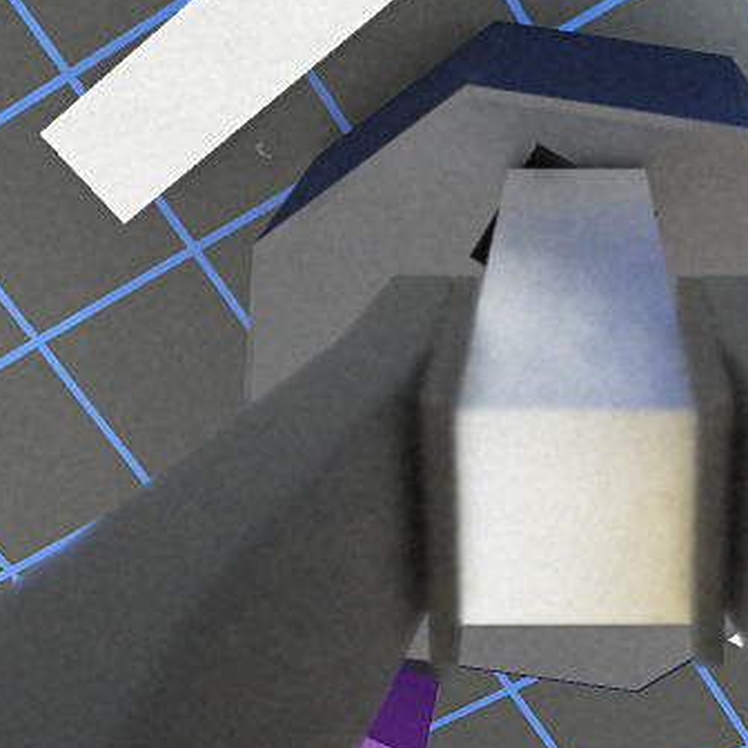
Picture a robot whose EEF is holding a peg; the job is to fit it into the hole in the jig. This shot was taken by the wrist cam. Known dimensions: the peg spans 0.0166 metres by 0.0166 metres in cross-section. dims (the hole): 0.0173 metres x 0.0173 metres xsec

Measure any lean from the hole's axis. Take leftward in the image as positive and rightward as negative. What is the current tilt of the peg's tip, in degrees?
2°
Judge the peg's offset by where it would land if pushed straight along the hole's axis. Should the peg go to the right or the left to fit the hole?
It should go to the left.
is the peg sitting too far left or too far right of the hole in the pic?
too far right
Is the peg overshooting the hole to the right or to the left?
right
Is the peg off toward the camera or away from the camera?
toward the camera
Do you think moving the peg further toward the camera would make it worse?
Yes
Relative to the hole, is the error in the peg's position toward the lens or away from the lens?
Toward the lens
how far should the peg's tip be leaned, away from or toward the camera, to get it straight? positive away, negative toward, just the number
-5°
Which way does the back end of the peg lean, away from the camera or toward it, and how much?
Toward the camera, 5 degrees.
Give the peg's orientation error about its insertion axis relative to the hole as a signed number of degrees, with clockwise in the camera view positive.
-31°
